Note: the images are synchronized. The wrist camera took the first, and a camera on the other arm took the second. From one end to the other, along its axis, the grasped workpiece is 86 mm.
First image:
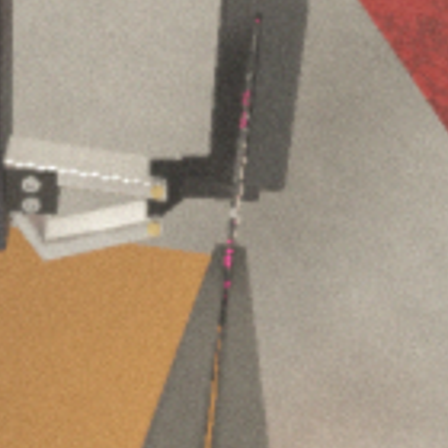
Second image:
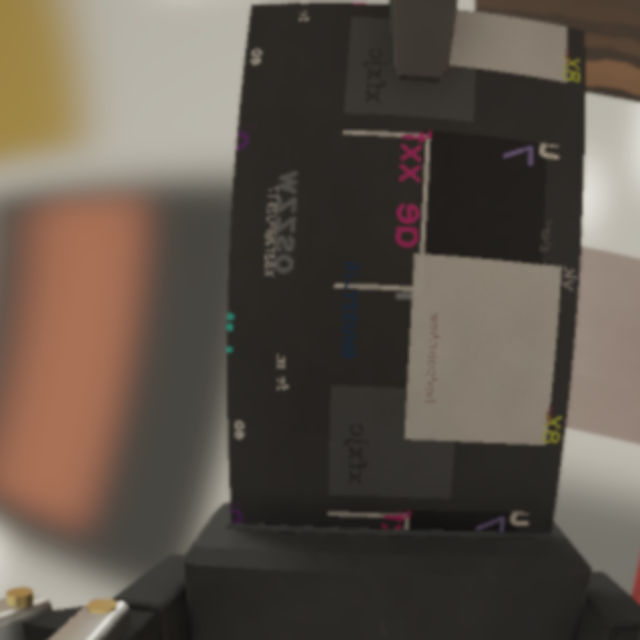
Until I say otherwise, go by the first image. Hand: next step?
It's lined up and straight, so push it straight in.

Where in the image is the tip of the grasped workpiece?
(249, 102)

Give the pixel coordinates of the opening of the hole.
(249, 101)

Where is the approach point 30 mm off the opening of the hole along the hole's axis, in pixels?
(242, 155)

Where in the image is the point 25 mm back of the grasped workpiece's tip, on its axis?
(243, 146)

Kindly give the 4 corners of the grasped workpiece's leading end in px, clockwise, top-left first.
(255, 21), (259, 21), (243, 176), (240, 176)

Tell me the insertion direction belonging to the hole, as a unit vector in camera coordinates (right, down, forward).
[0.03, -0.60, 0.80]

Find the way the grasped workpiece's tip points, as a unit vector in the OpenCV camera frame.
[0.03, -0.60, 0.80]

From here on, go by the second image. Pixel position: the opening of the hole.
(393, 532)

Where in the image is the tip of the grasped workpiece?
(393, 528)

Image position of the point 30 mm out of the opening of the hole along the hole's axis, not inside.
(403, 347)

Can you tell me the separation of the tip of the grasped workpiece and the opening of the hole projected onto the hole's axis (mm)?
0.7

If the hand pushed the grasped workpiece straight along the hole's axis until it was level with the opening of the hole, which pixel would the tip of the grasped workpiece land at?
(393, 532)

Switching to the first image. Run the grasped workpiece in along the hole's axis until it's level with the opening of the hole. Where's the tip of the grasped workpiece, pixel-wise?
(249, 101)

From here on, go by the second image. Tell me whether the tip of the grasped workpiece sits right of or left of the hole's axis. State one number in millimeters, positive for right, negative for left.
0.0
